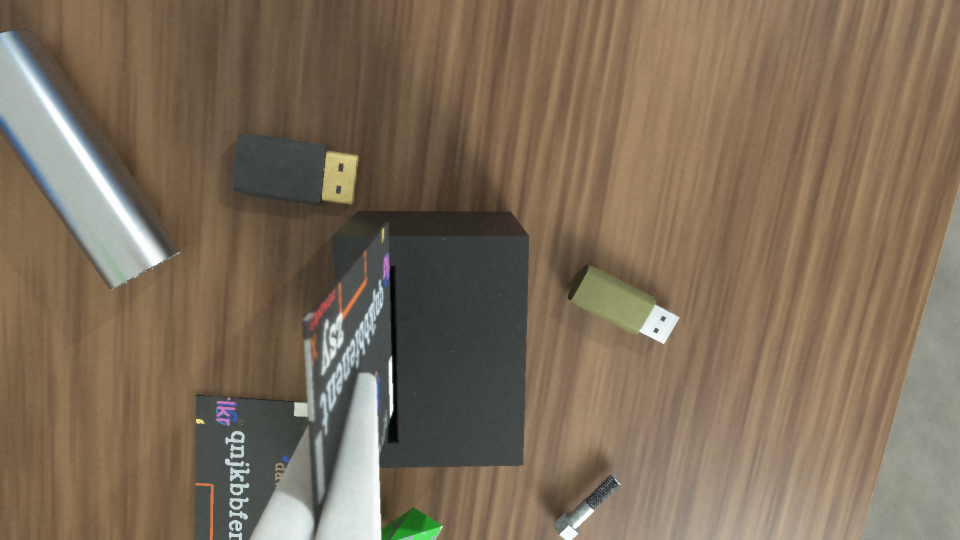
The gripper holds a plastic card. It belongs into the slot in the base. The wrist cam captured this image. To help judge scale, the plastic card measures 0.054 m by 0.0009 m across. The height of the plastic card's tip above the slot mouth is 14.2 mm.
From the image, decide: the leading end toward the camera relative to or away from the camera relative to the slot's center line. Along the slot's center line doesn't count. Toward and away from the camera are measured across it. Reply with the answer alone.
Toward

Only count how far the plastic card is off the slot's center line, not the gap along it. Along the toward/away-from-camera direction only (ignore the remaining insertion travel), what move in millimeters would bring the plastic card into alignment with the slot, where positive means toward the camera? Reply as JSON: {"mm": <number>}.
{"mm": -16.1}

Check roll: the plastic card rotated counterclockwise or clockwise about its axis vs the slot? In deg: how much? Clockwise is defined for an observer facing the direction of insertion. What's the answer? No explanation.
0°

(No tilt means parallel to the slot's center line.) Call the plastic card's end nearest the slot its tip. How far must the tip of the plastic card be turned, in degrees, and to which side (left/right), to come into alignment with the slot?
2 degrees, left

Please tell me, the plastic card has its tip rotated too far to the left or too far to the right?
Too far to the right.

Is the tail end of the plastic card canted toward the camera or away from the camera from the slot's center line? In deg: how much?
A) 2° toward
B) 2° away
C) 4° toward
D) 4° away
B

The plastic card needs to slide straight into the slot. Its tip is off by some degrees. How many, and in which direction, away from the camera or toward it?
2 degrees, toward the camera.

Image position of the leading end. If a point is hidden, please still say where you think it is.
[389, 318]

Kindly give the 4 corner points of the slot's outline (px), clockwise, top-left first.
[383, 266], [394, 266], [397, 443], [387, 443]

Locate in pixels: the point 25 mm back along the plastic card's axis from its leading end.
[375, 350]

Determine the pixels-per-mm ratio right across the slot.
3.3

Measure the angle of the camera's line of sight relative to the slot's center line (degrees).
20°

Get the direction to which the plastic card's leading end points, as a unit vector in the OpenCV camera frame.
[0.00, -0.23, 0.97]

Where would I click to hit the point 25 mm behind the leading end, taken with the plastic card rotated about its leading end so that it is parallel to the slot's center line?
[380, 348]
